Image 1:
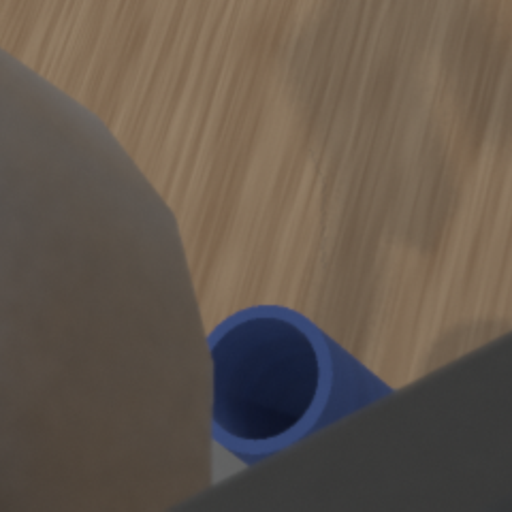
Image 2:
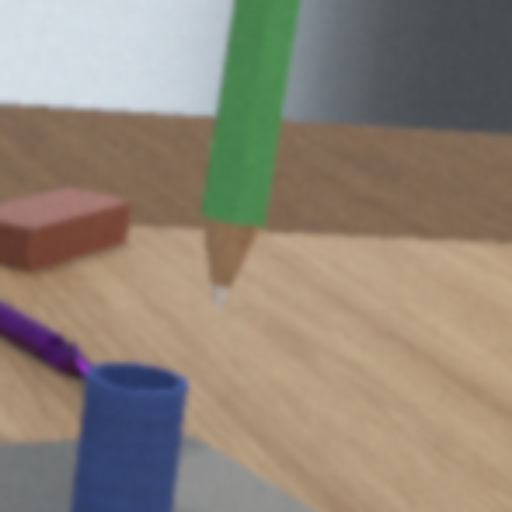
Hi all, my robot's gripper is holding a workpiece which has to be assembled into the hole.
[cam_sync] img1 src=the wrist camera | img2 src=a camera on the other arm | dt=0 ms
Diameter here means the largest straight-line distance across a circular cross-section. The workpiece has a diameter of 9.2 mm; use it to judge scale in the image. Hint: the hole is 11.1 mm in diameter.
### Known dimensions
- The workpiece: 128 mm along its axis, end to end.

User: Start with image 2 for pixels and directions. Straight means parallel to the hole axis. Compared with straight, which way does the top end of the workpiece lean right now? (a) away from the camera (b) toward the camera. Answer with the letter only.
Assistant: a

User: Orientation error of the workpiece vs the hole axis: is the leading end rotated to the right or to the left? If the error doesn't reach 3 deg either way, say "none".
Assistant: none

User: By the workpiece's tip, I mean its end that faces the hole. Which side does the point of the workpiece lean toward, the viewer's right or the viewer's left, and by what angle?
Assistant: The viewer's left, 2°

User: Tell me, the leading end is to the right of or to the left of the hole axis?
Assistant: right

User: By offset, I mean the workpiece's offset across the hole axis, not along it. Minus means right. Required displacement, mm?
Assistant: 9 mm

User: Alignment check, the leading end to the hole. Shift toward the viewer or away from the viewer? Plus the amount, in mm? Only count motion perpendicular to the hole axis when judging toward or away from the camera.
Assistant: 4 mm away

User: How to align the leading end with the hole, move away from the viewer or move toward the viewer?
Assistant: away
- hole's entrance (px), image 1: (258, 377)
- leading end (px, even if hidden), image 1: (133, 222)
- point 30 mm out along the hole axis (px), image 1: (39, 201)
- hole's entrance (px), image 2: (137, 377)
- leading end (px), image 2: (217, 307)
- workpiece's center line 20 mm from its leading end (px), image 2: (242, 154)
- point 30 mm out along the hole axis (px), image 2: (164, 155)
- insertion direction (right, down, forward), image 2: [-0.11, 0.98, 0.13]
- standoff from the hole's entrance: 12 mm
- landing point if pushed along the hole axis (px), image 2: (206, 396)
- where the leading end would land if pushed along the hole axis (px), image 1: (213, 287)
